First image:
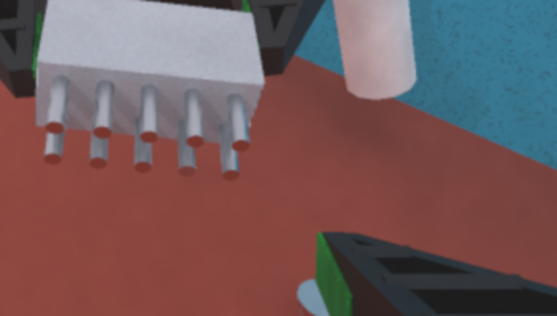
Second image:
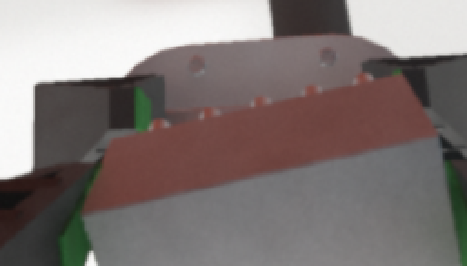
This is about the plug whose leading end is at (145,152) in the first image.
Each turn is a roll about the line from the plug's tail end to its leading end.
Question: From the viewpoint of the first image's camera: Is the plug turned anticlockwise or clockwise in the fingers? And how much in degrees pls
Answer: Clockwise, 12°
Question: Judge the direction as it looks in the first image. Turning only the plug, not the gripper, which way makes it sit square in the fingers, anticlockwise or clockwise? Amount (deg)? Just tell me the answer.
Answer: Anticlockwise, 12°
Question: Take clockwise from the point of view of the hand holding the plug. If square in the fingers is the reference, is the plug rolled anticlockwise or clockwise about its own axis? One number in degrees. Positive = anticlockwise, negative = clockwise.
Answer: 12
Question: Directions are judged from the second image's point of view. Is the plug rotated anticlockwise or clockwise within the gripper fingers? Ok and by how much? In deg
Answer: Anticlockwise, 12°
